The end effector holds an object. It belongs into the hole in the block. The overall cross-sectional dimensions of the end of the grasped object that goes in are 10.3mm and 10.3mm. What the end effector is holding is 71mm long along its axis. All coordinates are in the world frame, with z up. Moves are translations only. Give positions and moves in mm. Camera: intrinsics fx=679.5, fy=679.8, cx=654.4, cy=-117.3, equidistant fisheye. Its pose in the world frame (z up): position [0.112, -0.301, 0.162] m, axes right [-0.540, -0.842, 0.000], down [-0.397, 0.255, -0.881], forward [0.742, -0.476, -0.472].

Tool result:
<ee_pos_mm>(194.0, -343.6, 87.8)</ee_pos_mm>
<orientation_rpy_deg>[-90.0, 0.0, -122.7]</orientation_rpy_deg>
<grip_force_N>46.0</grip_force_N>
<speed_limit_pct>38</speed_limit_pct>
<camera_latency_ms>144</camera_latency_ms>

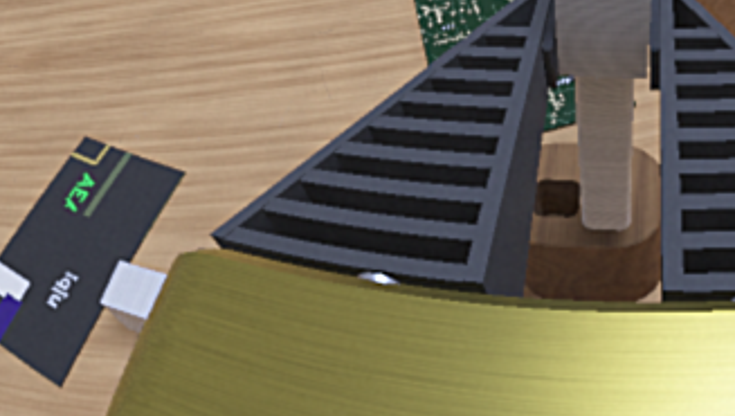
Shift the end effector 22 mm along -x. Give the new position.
(172.0, -343.6, 87.8)
